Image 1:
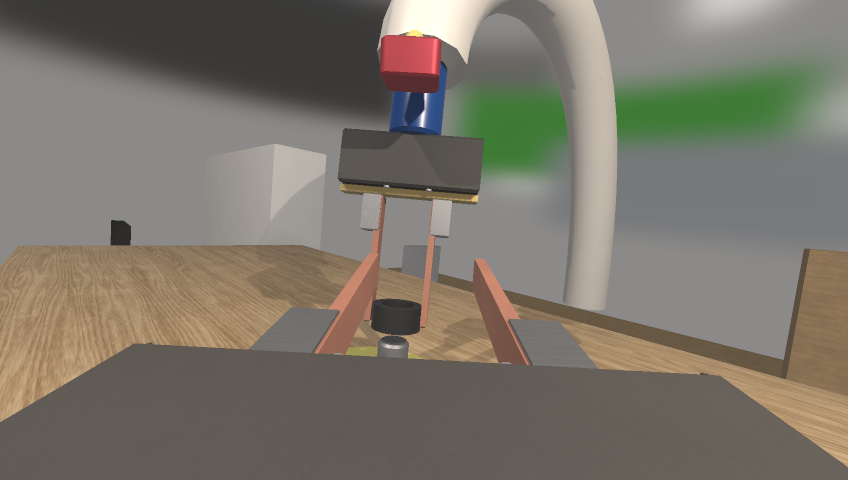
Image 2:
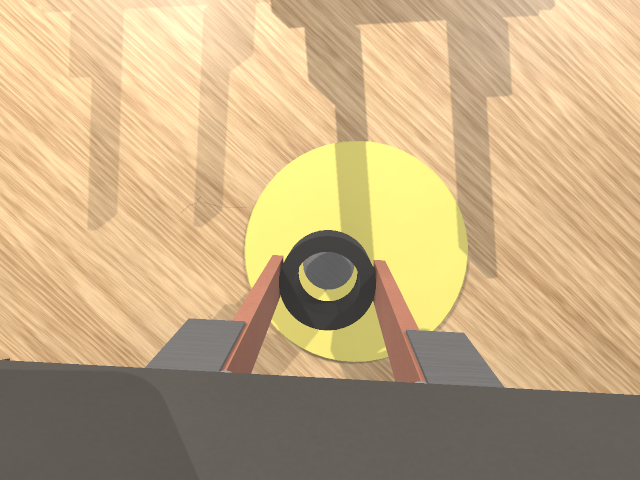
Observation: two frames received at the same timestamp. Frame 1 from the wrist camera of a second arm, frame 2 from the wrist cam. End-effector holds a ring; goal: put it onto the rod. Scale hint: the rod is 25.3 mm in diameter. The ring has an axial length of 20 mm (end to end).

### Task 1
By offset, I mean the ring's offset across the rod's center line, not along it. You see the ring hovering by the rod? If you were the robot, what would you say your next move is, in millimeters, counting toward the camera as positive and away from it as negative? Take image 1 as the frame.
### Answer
+2.1 mm

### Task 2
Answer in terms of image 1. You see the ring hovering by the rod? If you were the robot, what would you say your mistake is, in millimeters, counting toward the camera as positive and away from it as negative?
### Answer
-2.1 mm

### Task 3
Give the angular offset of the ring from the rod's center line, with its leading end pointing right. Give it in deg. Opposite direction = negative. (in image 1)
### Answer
0

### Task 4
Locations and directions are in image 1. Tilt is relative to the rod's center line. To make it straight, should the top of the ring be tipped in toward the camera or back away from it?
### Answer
It should be tipped 3 degrees in toward the camera.

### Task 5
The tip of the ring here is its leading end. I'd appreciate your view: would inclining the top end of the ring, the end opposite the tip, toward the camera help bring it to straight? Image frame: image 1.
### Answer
Yes
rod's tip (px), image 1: (393, 340)
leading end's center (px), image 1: (395, 327)
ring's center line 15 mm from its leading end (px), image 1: (397, 309)
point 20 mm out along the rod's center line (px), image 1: (396, 316)
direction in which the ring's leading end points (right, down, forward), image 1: [-0.10, 1.00, 0.02]
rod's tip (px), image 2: (328, 265)
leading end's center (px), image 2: (327, 272)
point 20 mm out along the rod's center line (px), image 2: (328, 272)
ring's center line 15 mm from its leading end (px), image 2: (327, 281)
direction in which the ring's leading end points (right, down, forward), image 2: [0.03, -0.15, 0.99]
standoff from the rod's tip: 9.8 mm
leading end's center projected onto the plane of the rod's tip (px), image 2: (328, 269)
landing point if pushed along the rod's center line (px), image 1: (394, 339)
